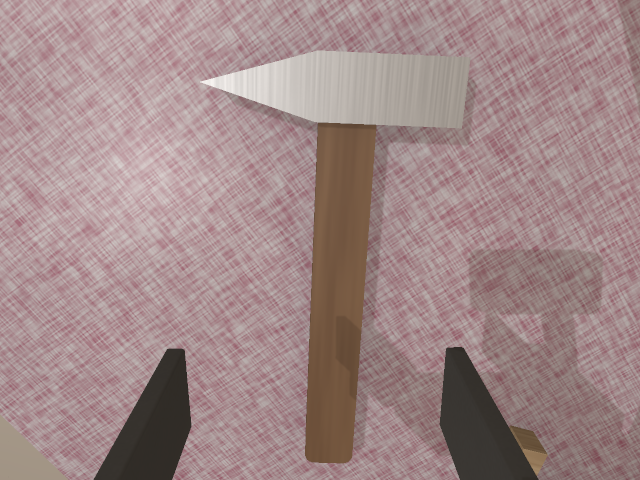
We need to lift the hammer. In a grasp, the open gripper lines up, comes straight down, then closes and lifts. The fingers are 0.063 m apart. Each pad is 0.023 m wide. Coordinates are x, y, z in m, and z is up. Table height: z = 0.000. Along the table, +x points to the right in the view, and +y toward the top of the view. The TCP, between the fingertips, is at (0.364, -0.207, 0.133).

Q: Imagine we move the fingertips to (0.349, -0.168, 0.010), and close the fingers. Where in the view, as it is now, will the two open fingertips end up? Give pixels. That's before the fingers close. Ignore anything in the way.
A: (215, 159) and (351, 159)

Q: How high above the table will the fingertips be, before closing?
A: 0.010 m

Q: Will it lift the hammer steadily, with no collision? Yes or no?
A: No

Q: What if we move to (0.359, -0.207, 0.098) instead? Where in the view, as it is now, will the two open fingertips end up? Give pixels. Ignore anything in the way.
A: (199, 322) and (398, 321)

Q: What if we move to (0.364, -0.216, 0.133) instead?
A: (192, 417) and (439, 415)

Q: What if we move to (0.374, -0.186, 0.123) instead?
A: (230, 291) and (474, 290)

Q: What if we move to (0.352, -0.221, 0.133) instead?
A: (145, 432) and (390, 431)

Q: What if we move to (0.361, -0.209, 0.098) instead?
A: (205, 328) and (403, 328)

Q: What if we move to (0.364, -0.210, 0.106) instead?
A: (211, 344) and (419, 343)

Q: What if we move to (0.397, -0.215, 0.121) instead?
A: (319, 386) and (545, 385)
